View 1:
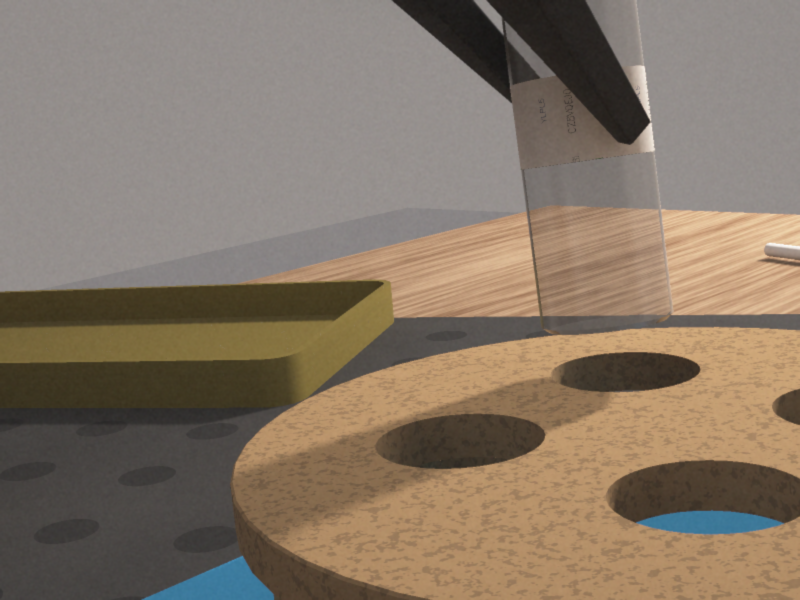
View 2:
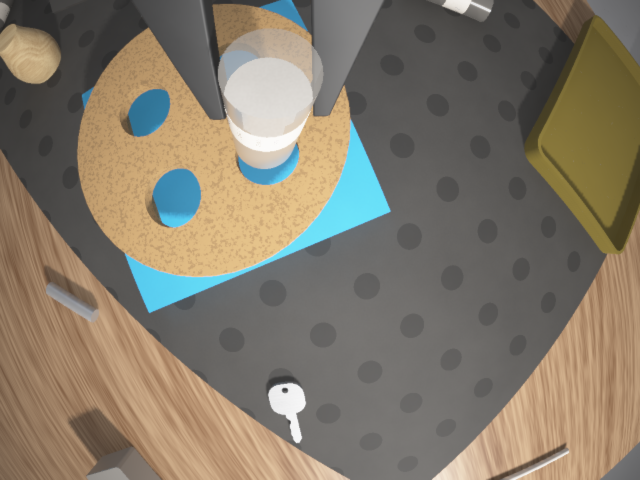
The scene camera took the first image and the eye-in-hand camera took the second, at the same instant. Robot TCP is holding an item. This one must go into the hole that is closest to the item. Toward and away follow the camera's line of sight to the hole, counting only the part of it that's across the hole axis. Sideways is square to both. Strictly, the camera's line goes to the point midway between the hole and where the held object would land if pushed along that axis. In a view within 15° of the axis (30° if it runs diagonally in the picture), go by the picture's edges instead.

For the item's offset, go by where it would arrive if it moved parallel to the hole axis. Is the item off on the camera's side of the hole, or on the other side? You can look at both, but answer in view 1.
the camera's side

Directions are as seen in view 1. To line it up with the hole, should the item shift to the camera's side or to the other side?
the other side

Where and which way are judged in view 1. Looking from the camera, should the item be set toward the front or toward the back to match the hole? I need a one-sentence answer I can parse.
It should be set toward the back.

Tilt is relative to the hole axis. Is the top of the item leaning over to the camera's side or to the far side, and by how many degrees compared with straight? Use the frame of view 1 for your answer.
To the far side, 6 degrees.

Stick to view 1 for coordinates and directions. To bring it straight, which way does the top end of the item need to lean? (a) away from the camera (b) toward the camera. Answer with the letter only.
b

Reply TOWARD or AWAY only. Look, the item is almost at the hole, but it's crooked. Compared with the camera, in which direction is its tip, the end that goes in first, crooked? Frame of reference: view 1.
TOWARD

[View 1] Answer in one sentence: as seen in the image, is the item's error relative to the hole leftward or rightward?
Its error is leftward.

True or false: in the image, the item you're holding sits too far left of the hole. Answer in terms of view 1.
True

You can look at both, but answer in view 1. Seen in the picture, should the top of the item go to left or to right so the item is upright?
right

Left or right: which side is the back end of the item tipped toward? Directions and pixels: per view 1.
Left

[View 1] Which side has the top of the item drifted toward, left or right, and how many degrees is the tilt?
Left, 4°
